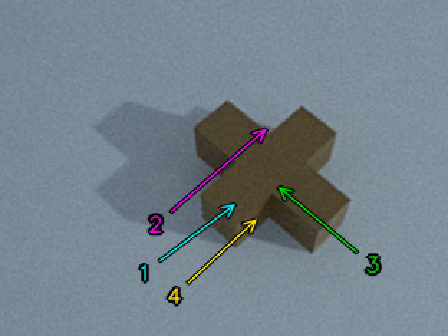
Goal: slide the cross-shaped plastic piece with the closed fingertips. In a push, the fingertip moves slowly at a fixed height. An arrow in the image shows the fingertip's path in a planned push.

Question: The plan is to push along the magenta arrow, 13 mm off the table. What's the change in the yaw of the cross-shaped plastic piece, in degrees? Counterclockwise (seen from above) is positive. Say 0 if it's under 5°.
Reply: -29
